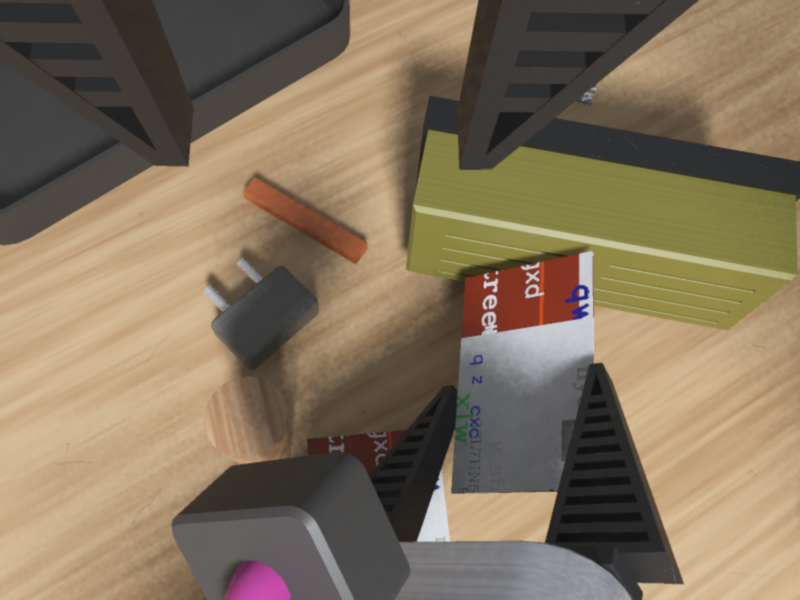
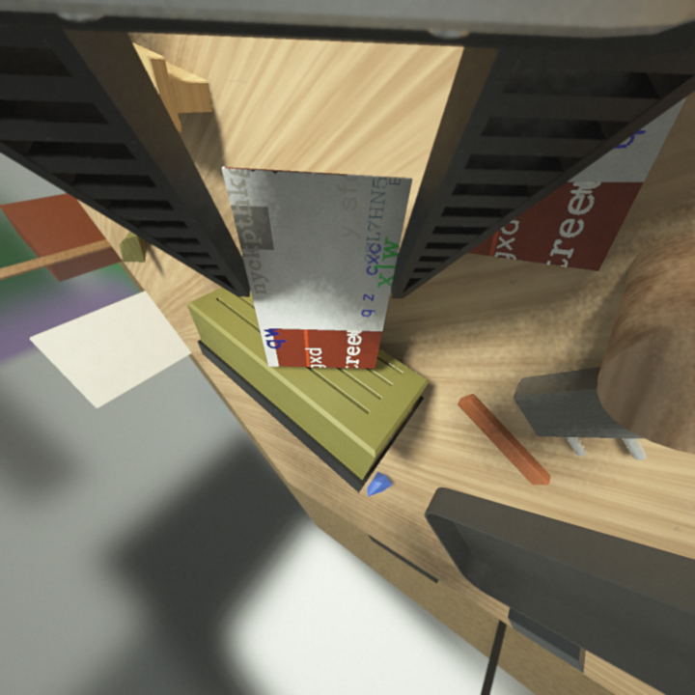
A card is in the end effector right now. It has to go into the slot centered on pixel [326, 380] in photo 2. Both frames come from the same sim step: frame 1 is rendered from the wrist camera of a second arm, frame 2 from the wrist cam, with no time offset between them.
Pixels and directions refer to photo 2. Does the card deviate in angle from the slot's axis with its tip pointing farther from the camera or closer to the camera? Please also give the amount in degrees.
Closer, 3 degrees

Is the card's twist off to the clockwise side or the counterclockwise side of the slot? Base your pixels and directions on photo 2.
counterclockwise

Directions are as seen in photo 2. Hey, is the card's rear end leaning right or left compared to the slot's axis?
Left

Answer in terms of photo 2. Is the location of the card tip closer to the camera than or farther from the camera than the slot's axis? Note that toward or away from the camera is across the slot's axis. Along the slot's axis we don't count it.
Farther
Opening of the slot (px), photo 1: x=516, y=247
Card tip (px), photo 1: x=526, y=265
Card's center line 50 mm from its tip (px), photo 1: x=521, y=390
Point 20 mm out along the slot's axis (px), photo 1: x=510, y=294
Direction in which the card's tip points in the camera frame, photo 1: [0.10, -0.92, 0.39]
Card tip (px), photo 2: x=322, y=366
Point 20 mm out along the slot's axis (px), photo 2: x=329, y=356
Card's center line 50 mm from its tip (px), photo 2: x=321, y=282
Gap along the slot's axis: 6 mm
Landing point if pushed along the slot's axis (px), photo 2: x=321, y=373
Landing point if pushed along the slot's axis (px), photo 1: x=527, y=252
